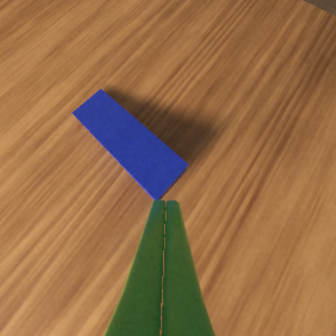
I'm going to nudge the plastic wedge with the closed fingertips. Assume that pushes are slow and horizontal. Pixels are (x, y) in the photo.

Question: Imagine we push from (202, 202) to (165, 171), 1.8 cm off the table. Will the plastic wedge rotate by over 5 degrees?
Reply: No
